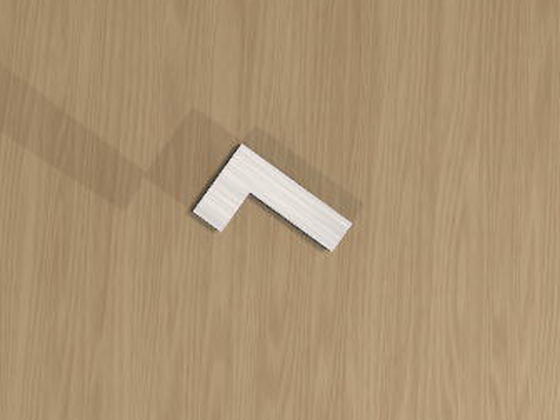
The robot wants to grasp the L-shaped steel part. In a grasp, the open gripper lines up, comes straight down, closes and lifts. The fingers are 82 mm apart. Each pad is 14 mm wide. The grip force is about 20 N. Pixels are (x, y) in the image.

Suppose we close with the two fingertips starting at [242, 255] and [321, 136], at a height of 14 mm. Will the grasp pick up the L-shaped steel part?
Yes
